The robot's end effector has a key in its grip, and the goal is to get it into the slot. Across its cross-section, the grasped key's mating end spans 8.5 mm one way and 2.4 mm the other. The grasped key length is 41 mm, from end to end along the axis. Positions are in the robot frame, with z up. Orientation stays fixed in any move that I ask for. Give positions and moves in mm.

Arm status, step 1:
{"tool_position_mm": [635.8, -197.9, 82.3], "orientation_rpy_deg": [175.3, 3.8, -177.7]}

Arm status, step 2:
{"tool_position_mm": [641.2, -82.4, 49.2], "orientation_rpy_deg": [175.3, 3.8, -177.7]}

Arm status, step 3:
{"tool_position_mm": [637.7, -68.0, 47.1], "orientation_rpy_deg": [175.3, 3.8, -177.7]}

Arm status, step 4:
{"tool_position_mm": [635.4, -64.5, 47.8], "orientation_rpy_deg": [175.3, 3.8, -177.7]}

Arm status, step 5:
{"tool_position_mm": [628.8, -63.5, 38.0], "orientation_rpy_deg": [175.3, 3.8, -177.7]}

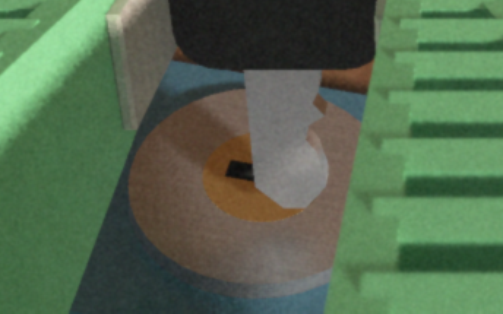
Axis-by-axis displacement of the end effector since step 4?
[-6.6, 1.0, -9.8]
